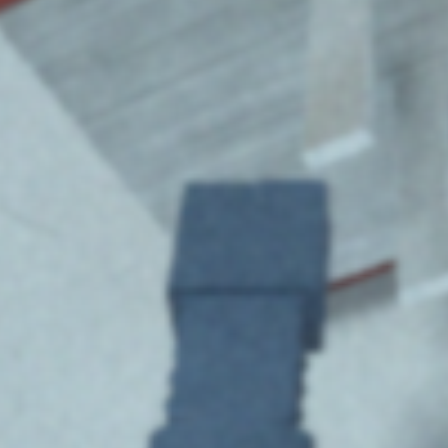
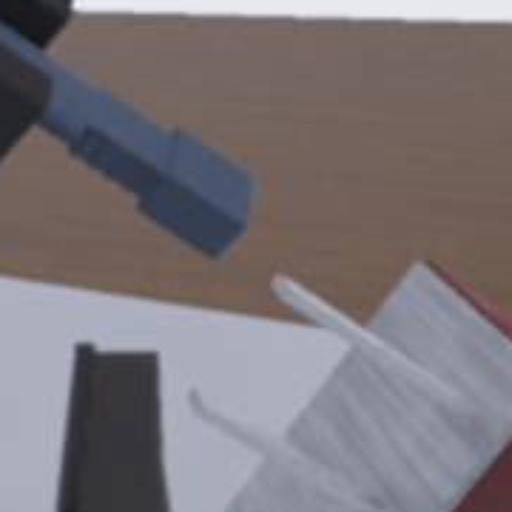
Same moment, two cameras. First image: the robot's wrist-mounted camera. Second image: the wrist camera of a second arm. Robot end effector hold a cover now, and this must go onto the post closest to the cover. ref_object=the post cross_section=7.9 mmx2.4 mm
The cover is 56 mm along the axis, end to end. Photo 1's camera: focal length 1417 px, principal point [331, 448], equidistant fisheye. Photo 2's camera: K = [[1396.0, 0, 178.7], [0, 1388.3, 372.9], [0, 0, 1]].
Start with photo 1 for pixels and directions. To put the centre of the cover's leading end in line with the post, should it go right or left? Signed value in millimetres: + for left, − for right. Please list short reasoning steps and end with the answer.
Leading end at [259, 211], post at [338, 149]
Gap along the axis ≈ 10.7 mm
Pushed straight on, it lands at [264, 146]
Its miss has a component of 73.9 px left
Scale that way ≈ 9.29 px/mm
Offset = 73.9 / 9.29 = 8.0 mm
=> -8.0
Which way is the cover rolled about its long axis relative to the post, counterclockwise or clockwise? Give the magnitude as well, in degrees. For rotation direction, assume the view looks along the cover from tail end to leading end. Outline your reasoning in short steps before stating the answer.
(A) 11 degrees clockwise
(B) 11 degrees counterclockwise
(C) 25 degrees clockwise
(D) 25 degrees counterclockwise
Across its leading end, its midline runs from [188, 212] to [330, 211]
Matched to the post, that would run from [198, 233] to [321, 188]
So it's rolled about 25° clockwise
=> C
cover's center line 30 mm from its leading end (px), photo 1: [231, 442]
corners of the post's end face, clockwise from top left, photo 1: [300, 154], [365, 129], [375, 144], [311, 169]
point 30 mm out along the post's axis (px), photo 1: [334, 352]
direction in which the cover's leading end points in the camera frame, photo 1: [0.05, -0.79, 0.62]
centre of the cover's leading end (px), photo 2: [234, 219]
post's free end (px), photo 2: [281, 286]
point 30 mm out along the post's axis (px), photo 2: [131, 187]
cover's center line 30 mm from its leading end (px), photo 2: [81, 116]
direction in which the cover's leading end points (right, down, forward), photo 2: [0.80, 0.49, 0.34]
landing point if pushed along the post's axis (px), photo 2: [284, 253]
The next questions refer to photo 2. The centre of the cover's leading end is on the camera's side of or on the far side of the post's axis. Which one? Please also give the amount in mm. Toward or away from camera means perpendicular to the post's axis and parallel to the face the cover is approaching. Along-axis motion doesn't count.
far side, 6.3 mm
